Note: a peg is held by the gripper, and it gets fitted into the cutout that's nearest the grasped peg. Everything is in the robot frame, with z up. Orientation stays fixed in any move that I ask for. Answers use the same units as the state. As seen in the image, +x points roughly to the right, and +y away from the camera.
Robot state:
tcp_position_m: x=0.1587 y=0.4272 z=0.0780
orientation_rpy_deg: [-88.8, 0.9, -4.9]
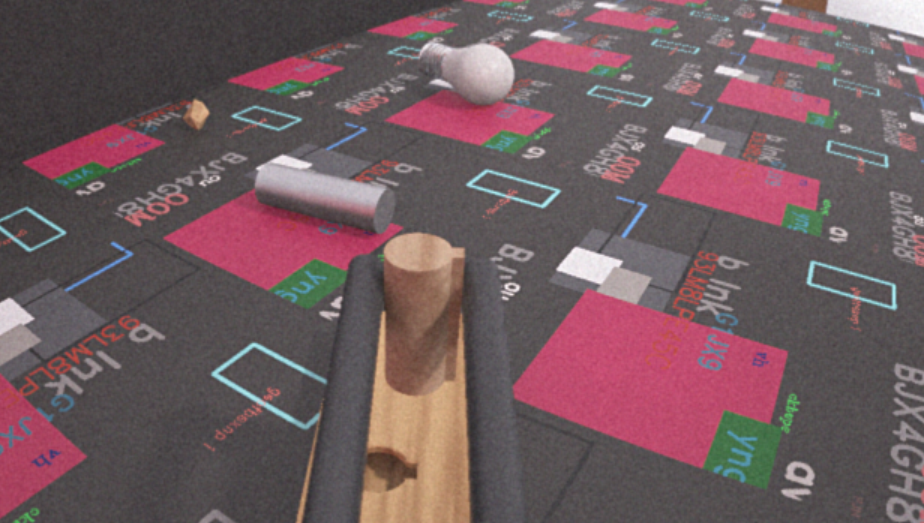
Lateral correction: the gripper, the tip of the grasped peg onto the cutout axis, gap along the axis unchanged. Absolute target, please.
x=0.1480 y=0.4261 z=0.0780
